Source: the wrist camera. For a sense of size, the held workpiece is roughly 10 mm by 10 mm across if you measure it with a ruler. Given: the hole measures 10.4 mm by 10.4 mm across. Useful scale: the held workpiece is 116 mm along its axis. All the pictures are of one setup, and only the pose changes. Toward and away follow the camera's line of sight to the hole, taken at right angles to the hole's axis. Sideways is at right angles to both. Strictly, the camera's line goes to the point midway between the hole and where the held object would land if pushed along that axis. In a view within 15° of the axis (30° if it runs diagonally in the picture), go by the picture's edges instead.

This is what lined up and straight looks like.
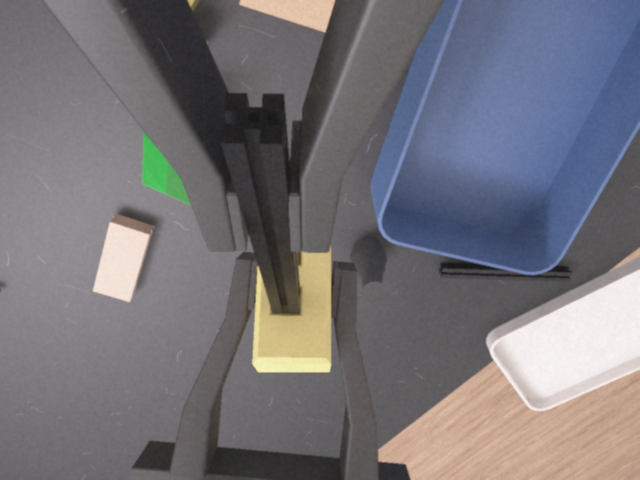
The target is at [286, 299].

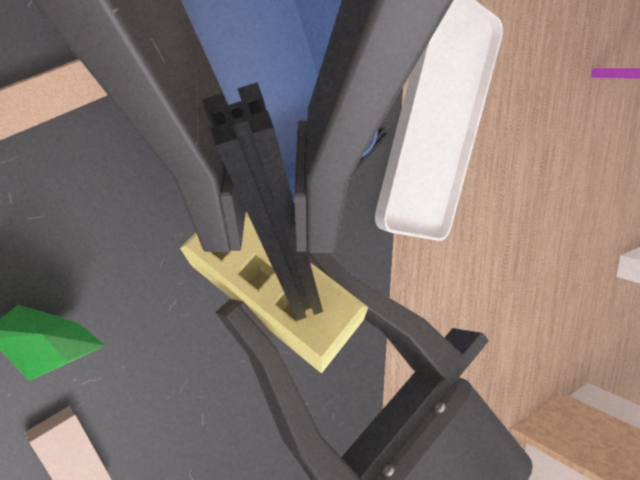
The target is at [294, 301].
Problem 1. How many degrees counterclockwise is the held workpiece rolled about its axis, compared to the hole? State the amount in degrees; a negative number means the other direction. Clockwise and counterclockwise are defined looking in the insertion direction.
-32.5
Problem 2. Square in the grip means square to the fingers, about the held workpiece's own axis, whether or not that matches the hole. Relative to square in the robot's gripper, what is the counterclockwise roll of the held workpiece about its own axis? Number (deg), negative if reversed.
18.8
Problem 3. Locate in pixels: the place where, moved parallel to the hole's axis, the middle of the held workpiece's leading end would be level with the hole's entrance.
[306, 308]
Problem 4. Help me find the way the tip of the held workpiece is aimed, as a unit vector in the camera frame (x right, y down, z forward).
[0.06, 0.40, 0.91]

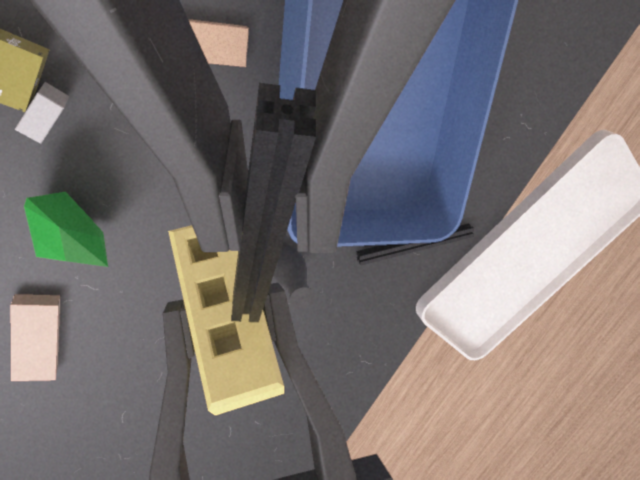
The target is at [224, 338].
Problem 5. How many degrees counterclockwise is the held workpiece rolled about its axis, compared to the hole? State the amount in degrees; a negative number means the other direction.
-17.7
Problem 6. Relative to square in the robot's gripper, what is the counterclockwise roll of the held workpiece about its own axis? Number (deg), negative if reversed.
0.3
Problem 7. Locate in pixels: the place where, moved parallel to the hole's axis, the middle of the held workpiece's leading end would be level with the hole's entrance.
[247, 315]
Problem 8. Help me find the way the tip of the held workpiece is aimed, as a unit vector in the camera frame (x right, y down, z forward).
[-0.20, 0.42, 0.88]

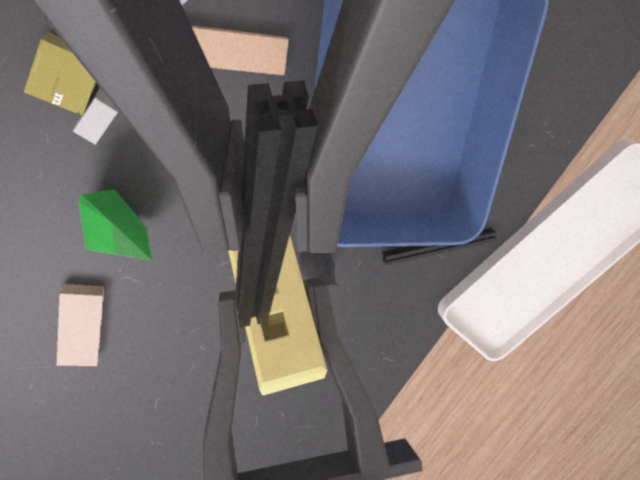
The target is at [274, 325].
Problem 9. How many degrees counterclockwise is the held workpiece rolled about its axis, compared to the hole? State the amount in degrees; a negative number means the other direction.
-1.4
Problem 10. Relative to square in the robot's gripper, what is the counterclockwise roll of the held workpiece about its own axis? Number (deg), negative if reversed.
14.7
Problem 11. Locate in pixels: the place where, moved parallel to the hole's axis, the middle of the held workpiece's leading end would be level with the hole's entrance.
[256, 330]
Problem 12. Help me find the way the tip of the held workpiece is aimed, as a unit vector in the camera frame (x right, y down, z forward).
[-0.17, 0.44, 0.88]

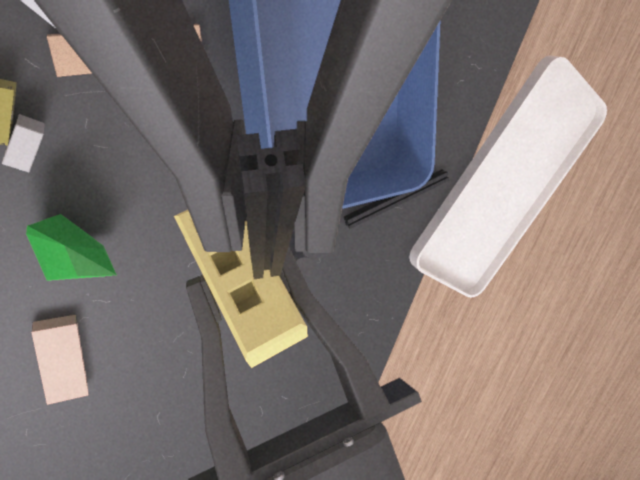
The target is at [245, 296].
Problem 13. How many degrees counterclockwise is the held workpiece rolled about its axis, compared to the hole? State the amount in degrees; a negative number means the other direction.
-19.1
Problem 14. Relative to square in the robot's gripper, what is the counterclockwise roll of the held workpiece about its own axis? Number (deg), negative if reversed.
9.9
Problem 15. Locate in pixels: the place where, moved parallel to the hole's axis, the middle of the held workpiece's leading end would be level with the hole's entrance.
[270, 284]
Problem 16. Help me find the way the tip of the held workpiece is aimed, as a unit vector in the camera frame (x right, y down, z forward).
[-0.12, 0.21, 0.97]

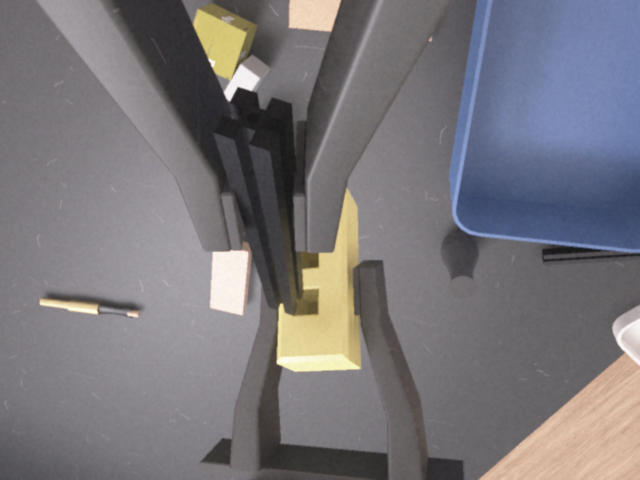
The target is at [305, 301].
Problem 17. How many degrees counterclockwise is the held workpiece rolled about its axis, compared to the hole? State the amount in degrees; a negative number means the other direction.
-19.6
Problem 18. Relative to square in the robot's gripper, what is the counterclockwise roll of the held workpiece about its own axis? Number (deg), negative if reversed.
-19.6
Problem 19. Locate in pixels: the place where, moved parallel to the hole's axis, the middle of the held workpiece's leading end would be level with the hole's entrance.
[297, 307]
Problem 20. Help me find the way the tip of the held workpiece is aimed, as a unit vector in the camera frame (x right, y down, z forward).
[-0.02, 0.38, 0.92]

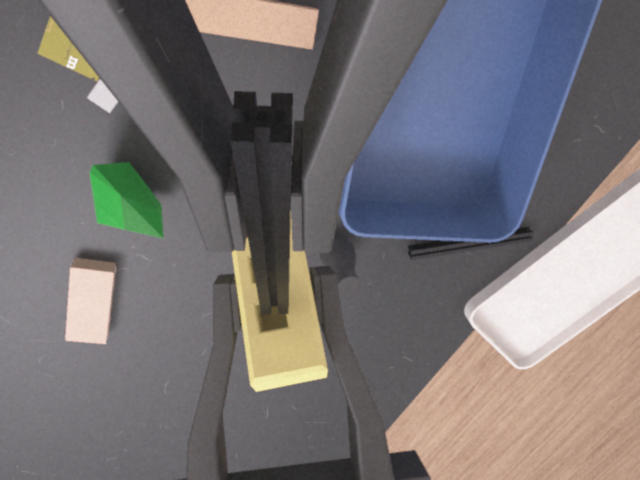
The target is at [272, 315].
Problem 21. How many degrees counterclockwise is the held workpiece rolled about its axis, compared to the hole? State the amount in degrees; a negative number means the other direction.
-10.6
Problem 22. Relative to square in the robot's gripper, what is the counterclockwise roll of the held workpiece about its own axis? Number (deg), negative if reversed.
0.7
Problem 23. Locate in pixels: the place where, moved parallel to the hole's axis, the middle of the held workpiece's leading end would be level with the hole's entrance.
[275, 302]
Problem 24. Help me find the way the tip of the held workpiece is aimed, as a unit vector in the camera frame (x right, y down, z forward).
[-0.07, 0.39, 0.92]

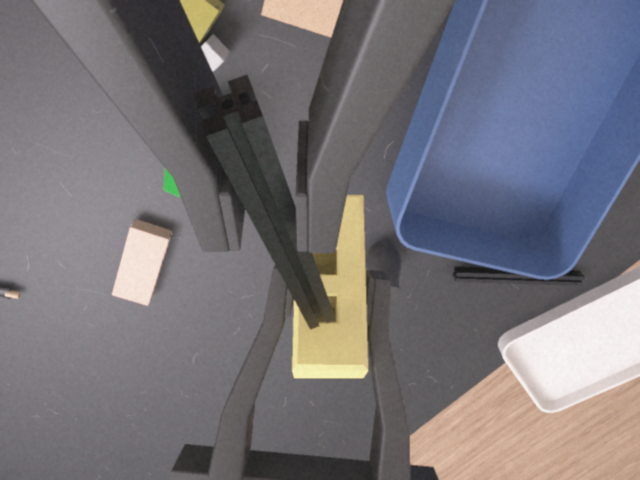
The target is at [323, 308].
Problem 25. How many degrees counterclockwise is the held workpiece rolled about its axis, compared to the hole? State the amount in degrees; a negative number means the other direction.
19.6
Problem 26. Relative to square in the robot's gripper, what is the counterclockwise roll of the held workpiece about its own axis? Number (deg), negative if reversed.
19.3
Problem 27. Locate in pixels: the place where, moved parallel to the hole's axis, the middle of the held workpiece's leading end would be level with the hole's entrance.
[318, 318]
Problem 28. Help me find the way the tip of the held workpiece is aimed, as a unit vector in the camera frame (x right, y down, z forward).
[0.12, 0.44, 0.89]
